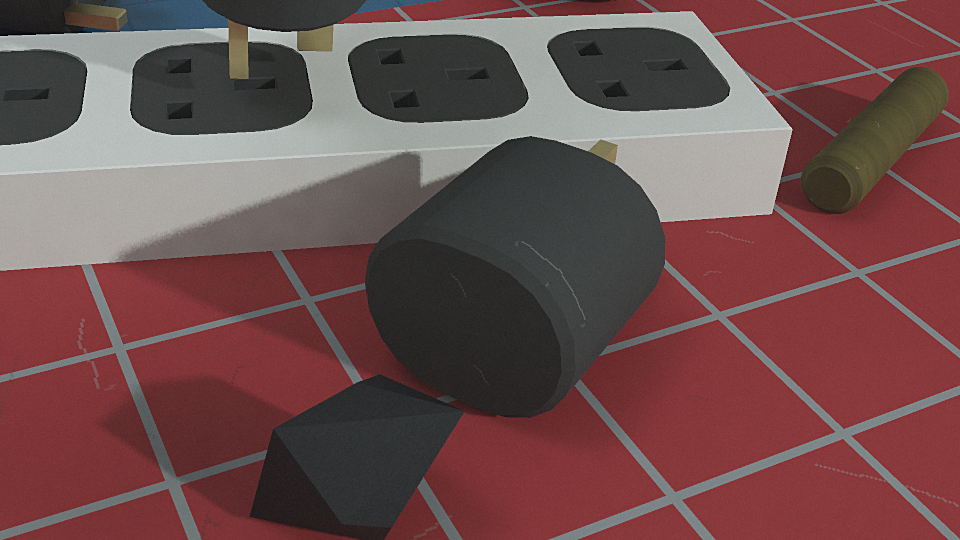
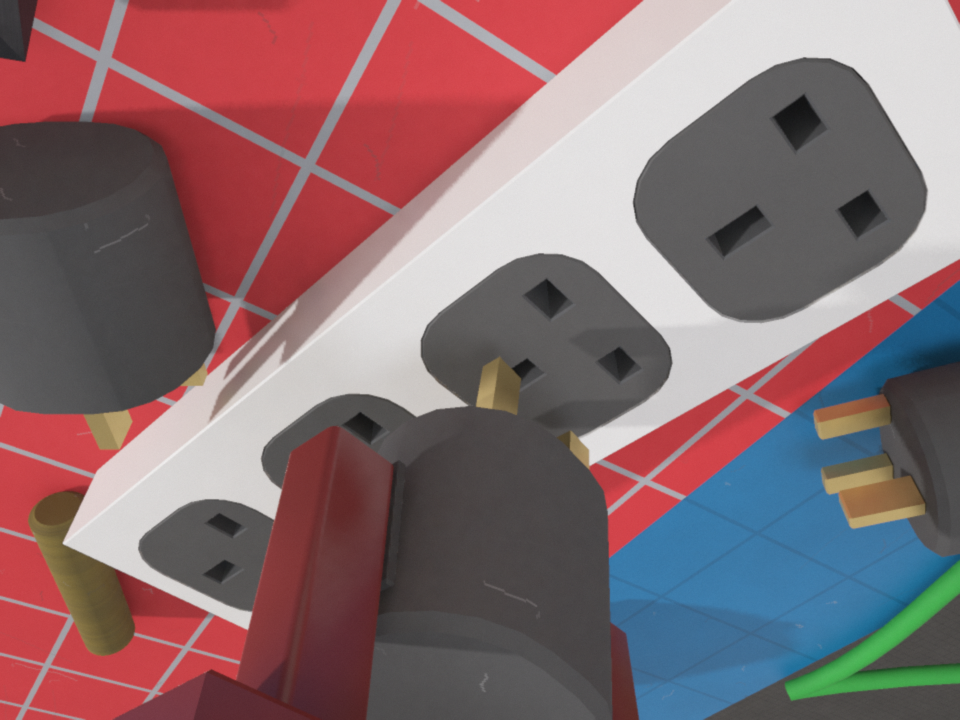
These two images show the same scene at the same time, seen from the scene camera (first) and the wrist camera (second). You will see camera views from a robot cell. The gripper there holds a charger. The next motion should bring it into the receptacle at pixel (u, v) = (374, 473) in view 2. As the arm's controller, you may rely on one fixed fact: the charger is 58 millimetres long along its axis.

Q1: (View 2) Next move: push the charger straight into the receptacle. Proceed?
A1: Not yet. Swing the charger's tail end 7° to the right and 3° further from the camera, pivoting on its tip. Twist it 3° anticlockwise, as seen from its tail end. Move the charger 25.7 mm to the left and 25.3 mm further from the camera. Then guide it straight in.
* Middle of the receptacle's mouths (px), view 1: (436, 74)
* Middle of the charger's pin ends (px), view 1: (281, 46)
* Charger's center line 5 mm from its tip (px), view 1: (281, 27)
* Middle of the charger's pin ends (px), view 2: (499, 428)
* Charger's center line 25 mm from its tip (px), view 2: (486, 527)
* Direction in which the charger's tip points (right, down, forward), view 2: [0.11, -0.62, 0.78]
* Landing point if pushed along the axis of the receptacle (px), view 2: (498, 399)
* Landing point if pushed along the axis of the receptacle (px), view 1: (283, 78)
